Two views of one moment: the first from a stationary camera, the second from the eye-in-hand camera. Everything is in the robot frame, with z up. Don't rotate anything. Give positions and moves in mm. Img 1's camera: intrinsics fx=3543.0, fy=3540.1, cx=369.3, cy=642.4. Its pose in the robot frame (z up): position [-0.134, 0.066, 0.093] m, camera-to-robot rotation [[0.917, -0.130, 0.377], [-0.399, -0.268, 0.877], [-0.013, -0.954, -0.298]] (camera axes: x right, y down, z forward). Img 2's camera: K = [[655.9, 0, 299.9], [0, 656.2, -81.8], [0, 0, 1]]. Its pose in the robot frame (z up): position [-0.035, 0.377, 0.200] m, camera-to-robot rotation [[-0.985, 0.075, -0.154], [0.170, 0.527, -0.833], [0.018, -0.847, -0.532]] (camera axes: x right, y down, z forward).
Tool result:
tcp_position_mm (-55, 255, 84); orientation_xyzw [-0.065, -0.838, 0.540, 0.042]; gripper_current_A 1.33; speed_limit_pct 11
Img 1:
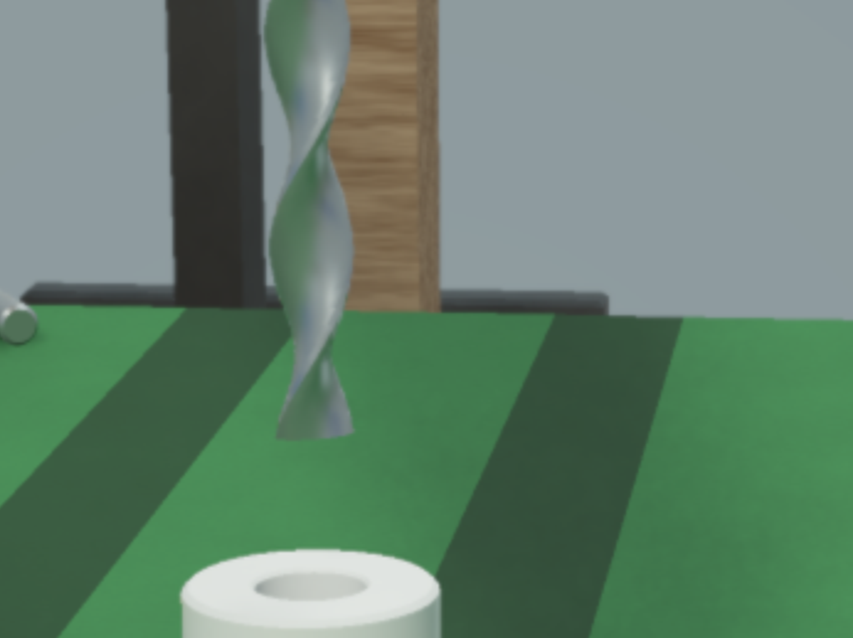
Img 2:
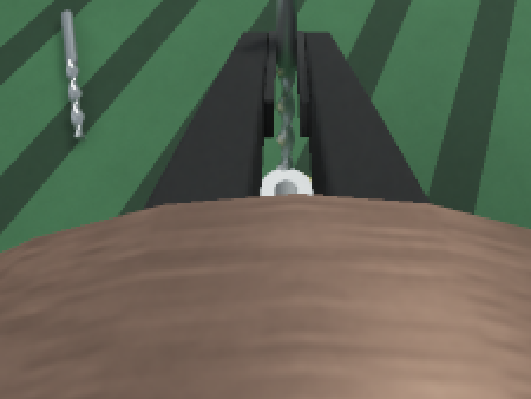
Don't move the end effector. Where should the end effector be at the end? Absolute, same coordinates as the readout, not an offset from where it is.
(-55, 255, 84)
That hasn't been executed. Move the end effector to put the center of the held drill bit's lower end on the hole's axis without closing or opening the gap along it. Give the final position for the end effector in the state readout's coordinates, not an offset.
(-55, 256, 84)
